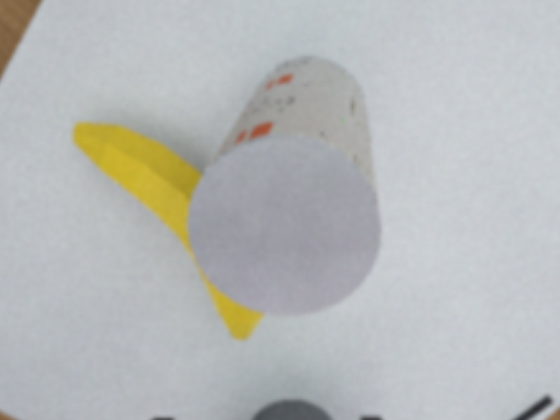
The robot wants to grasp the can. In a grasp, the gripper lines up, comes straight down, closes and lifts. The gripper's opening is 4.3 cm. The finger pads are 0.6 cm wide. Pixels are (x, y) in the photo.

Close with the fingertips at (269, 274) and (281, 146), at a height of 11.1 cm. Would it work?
No
